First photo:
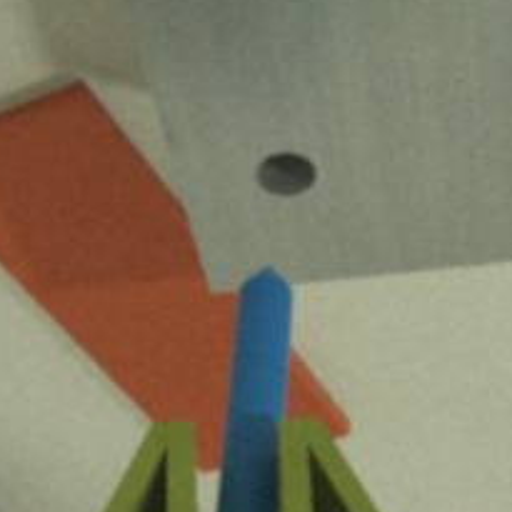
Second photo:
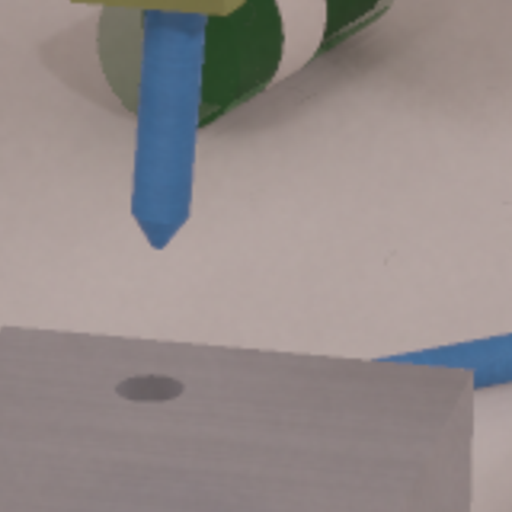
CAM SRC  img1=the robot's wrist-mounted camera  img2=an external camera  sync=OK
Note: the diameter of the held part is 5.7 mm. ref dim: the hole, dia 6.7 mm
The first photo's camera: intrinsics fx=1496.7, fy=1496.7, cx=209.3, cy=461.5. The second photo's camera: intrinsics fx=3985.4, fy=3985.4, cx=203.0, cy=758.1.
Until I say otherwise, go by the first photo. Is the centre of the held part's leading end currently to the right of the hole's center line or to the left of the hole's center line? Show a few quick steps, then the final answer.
Leading end at [268, 270], hole at [285, 174]
Gap along the axis ≈ 14.0 mm
Pushed straight in, it lands at [269, 173]
Its miss has a component of 16.6 px left
Scale that way ≈ 9.05 px/mm
Offset = 16.6 / 9.05 = 1.8 mm
Answer: left
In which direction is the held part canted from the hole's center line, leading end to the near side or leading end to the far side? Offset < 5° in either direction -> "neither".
neither
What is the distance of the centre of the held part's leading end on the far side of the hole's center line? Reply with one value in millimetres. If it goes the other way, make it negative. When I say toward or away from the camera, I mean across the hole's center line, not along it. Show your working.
The first photo: leading end at [268, 270], hole at [285, 174]
The second photo: leading end at [157, 247], hole at [150, 388]
Let g be the gap along the axis, d the offset away from the first photo's camera, and s the offset to the right in the first photo
s ≈ -1.8 mm
In the first photo it looks 9.9 mm out along the axis: 0.72 g + 0.69 d + 0.01 s = 9.9
In the second photo it looks 1.0 mm across the axis (right is positive): -0.91 d - 0.43 s = 1.0
Solving: g = 14.0 mm, d = -0.2 mm
Answer: -0.2
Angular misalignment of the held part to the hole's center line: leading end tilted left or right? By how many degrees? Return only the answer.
right, 3°
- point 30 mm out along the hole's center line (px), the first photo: [285, 395]
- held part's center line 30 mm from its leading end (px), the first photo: [247, 501]
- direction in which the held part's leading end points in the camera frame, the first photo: [0.09, -0.80, 0.60]
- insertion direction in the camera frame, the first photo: [0.03, -0.84, 0.55]
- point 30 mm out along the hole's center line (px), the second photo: [144, 93]
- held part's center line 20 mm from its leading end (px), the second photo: [173, 45]
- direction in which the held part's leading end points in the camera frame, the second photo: [-0.08, 0.89, 0.45]
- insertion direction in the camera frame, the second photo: [0.01, 0.88, 0.48]
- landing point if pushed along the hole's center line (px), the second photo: [160, 382]
